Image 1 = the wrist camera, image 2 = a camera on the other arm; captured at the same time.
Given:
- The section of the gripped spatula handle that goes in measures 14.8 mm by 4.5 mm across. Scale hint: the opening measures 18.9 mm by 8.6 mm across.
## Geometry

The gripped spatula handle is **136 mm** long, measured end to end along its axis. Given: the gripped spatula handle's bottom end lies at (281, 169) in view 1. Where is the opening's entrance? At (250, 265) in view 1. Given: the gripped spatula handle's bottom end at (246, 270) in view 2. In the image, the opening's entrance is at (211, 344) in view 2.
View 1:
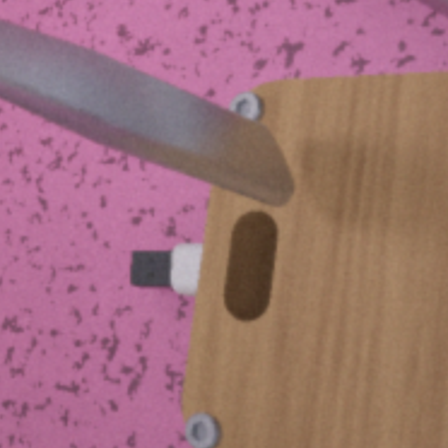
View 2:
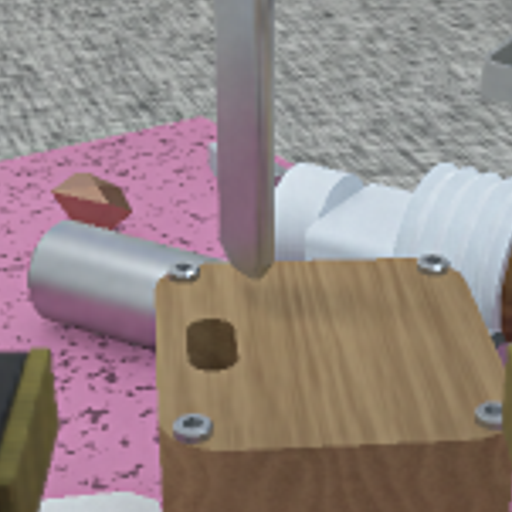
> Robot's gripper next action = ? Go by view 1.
Twist the gripped spatula handle 28 degrees clockwise, as seen from its back end. Move the gripped spatula handle 17 mm down in the image and 3 mm away from the camera. Then guide it straight in.
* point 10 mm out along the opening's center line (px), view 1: (217, 255)
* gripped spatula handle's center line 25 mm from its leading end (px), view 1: (192, 134)
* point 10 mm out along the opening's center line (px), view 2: (210, 292)
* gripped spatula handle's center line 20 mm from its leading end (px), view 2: (245, 165)
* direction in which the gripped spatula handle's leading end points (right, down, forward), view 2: [-0.04, 0.84, 0.55]
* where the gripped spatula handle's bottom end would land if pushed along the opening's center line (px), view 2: (247, 302)
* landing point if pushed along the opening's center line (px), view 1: (301, 178)
